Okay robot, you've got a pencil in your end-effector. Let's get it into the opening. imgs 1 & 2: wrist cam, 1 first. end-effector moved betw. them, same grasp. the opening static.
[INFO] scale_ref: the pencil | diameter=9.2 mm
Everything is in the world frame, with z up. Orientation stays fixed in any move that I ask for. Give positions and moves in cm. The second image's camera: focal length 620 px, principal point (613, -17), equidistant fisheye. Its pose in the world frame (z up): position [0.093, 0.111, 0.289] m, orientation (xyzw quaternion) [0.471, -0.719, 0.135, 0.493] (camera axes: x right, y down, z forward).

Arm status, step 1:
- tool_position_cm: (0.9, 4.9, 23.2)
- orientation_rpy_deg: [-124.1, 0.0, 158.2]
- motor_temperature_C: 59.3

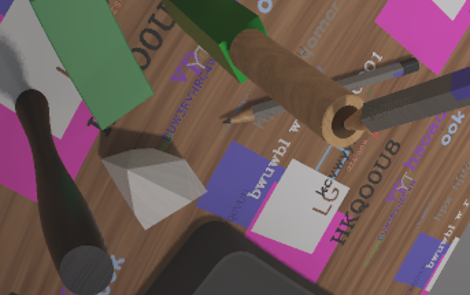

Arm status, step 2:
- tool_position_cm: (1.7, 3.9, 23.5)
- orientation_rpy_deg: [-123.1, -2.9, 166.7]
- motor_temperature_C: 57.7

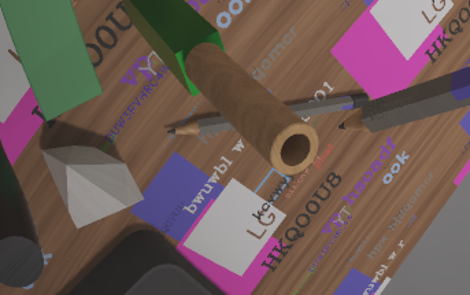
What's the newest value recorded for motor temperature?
57.7 C
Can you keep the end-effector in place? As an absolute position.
(1.7, 3.9, 23.5)
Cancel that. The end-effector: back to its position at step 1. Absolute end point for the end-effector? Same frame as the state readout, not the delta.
(0.9, 4.9, 23.2)
